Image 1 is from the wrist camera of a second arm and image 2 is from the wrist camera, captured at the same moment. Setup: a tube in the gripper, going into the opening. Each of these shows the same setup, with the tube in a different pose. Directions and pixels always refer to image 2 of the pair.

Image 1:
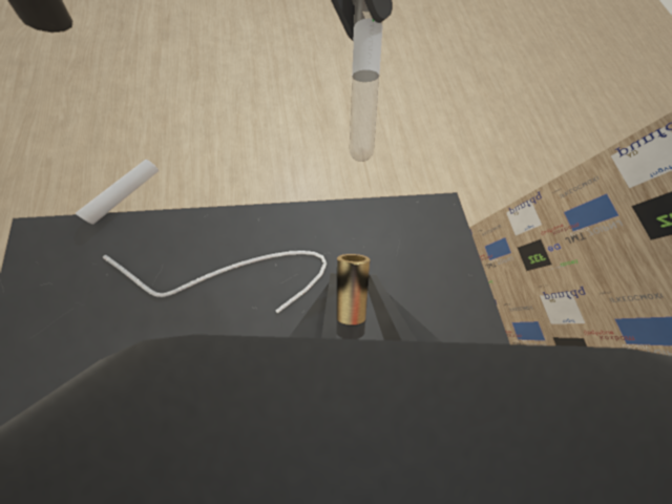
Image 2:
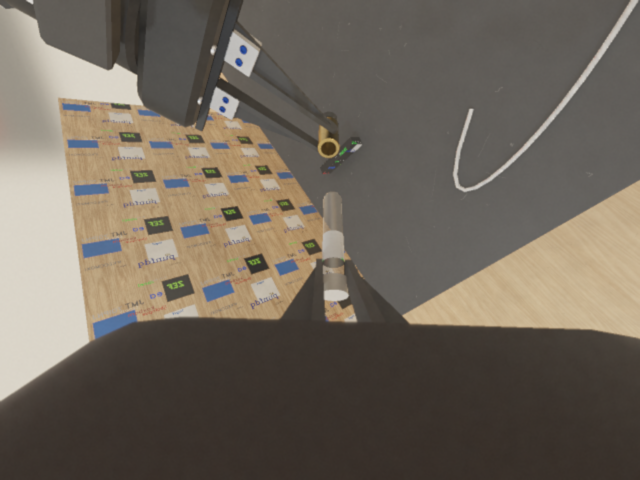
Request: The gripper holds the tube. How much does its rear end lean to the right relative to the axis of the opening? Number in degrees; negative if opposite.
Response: 0
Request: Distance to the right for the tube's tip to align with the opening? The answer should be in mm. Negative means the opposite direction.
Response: -2.8
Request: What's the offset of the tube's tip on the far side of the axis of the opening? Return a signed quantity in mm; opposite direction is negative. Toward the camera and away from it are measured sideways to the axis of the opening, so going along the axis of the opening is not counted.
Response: 4.2
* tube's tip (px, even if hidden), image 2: (332, 194)
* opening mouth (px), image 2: (328, 148)
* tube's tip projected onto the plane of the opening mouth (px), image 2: (331, 153)

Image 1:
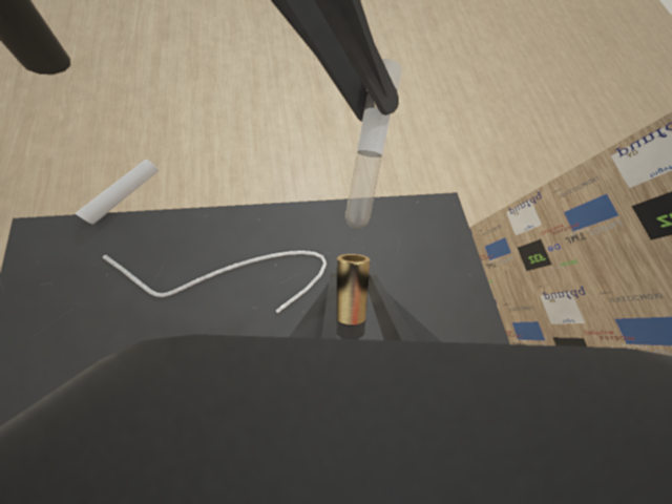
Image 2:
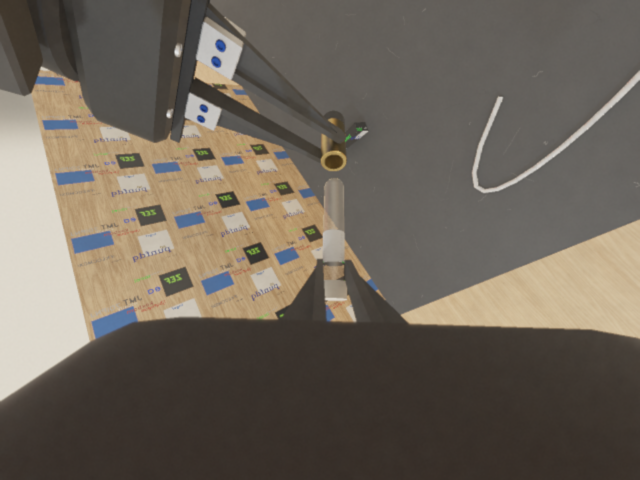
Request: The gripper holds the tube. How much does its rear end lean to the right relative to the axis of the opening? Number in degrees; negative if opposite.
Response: -2
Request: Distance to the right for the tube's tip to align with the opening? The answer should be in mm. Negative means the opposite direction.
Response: -0.1
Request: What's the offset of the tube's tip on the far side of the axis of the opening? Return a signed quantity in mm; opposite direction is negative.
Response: 0.2
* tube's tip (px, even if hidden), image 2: (334, 179)
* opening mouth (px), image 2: (333, 162)
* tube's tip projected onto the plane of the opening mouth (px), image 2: (333, 162)

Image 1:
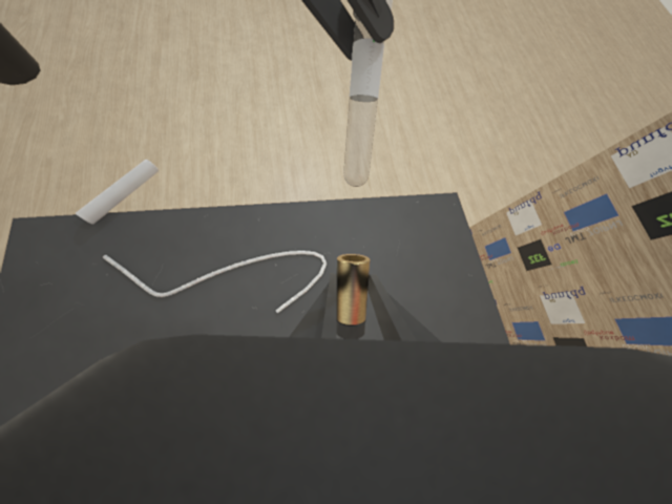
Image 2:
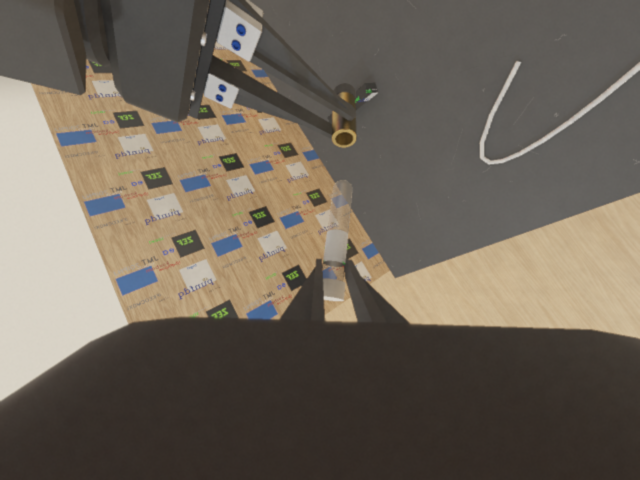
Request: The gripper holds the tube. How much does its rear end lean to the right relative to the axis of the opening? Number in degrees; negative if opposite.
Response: -6
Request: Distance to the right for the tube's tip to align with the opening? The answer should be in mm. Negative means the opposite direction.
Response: 0.6
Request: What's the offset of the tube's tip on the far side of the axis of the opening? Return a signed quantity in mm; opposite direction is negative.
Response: -2.3
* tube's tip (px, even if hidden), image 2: (343, 181)
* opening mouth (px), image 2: (344, 139)
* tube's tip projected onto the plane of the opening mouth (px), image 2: (343, 136)

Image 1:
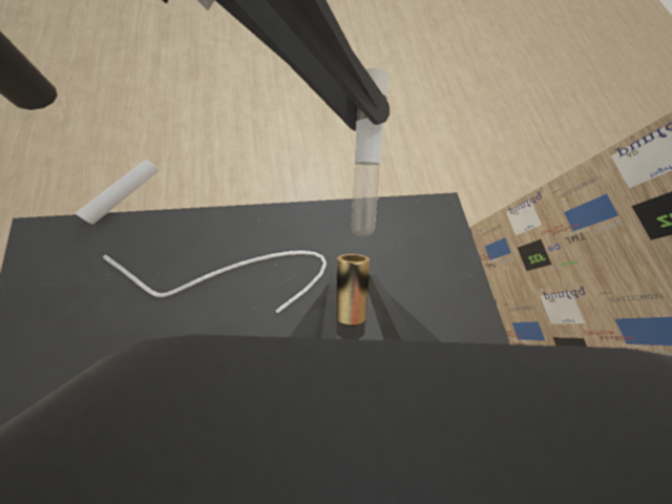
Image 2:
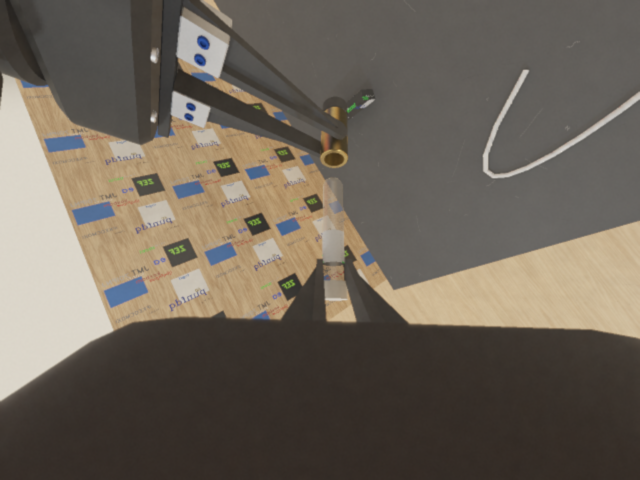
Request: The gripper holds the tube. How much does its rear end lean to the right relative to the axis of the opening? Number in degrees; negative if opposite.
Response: 1
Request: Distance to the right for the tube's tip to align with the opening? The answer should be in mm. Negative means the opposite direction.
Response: 0.7
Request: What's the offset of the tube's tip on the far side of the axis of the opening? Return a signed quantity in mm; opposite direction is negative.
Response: 5.3
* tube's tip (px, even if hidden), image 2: (332, 179)
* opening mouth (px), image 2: (334, 159)
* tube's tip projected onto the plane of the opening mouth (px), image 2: (333, 164)
